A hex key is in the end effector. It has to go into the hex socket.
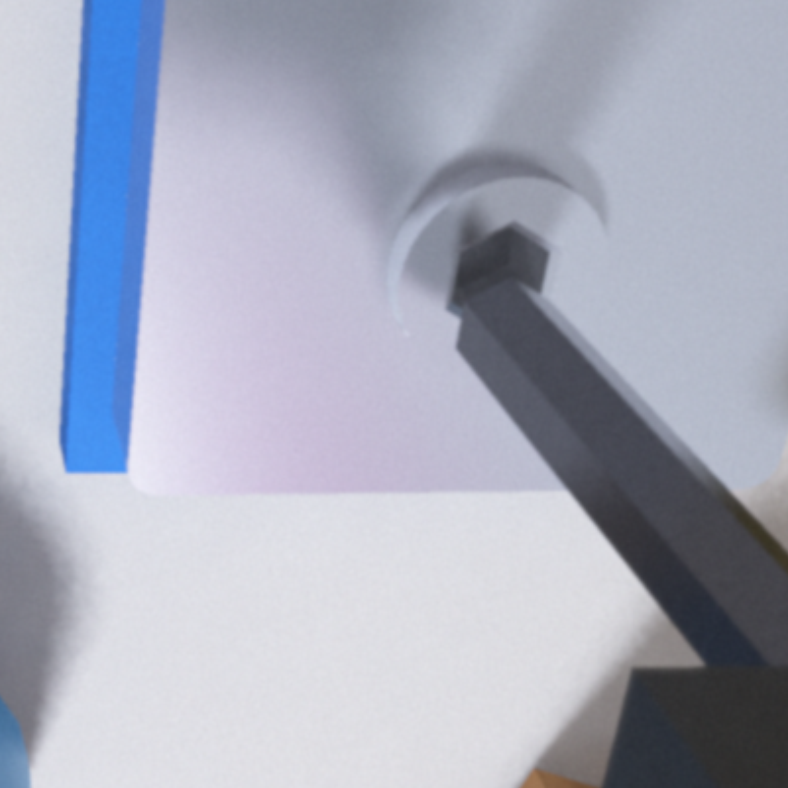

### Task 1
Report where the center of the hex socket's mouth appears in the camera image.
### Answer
(502, 280)
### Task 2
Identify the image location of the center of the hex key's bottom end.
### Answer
(499, 321)
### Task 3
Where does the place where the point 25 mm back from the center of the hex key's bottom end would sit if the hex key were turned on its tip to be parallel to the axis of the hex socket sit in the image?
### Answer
(601, 451)
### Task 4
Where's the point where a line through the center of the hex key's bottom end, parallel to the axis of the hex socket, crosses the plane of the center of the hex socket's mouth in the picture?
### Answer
(474, 289)
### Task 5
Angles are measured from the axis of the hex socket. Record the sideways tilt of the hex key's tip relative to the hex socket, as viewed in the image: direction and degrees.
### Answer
Left, 3°
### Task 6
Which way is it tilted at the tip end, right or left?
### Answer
left
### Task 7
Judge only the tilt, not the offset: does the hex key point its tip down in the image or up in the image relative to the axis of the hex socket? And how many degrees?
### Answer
1° up
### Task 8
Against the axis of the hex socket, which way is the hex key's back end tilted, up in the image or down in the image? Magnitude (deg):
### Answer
1° down
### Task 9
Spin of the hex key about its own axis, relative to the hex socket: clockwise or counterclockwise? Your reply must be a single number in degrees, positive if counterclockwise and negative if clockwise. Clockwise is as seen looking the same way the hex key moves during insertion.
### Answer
0
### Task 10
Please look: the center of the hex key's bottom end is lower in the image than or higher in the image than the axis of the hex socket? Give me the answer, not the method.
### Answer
lower
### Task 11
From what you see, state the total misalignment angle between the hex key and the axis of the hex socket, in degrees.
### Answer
3
